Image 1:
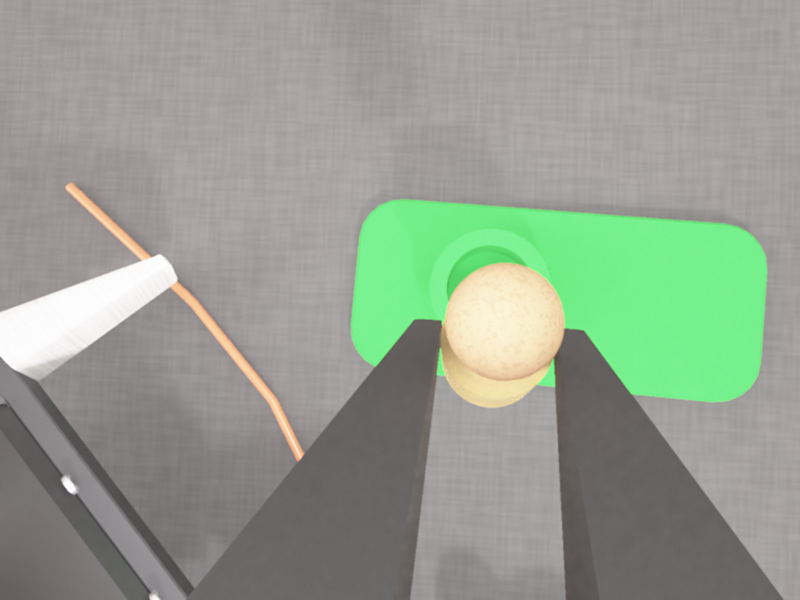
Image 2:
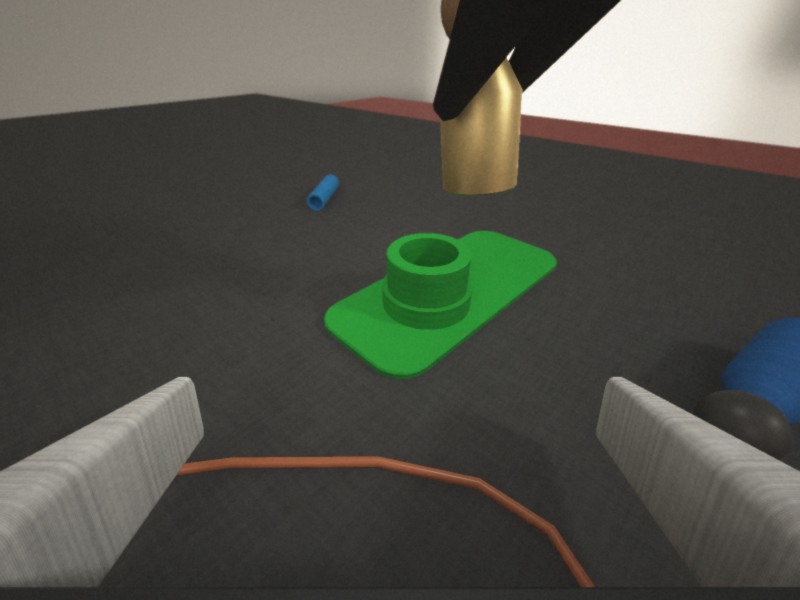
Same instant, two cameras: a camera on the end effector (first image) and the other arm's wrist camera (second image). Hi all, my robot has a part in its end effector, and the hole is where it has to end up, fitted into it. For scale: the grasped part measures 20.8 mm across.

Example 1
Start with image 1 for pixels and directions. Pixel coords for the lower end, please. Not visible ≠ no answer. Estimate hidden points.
(491, 358)
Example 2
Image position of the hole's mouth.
(490, 288)
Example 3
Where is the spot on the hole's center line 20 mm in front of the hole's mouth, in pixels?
(492, 281)
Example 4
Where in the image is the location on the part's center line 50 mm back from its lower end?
(508, 311)
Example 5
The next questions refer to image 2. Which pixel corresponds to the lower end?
(479, 186)
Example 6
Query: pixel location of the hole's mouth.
(428, 251)
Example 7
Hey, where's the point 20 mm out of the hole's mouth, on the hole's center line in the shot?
(431, 197)
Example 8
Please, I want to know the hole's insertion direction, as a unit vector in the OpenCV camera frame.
[0.00, 0.81, 0.59]
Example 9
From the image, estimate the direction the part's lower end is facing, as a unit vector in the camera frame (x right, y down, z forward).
[0.10, 0.86, 0.50]
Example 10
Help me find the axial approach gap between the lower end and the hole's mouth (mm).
27.4 mm
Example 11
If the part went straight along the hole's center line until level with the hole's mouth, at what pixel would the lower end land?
(468, 267)
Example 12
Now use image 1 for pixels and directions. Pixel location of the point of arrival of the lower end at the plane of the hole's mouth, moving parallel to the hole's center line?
(487, 356)
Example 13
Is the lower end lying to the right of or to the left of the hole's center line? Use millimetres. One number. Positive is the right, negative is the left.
-0.7
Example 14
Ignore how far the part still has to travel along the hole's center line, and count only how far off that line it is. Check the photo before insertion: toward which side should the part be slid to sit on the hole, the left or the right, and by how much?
The right, 0.7 mm
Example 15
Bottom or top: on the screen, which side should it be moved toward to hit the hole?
top
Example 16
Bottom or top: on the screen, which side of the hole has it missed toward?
bottom
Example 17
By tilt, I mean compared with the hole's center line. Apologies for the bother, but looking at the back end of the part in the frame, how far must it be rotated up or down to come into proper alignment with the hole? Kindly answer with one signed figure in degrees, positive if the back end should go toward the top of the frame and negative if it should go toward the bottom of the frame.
-8°
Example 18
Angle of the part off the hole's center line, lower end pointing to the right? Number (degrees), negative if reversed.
-1
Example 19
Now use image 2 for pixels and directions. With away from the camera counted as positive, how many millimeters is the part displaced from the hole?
-9.4 mm
